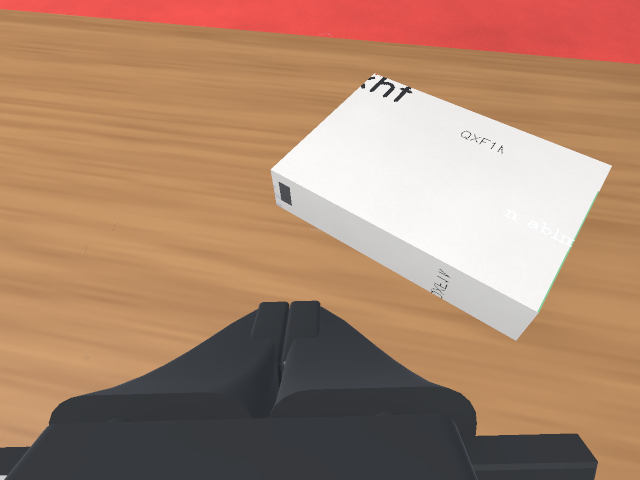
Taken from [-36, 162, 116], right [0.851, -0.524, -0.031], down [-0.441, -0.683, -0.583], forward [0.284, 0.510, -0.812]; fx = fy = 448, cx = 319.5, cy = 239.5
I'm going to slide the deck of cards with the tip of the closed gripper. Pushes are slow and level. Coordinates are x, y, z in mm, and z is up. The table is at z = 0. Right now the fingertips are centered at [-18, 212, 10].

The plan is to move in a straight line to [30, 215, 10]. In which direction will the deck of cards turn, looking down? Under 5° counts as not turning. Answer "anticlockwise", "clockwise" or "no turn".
anticlockwise
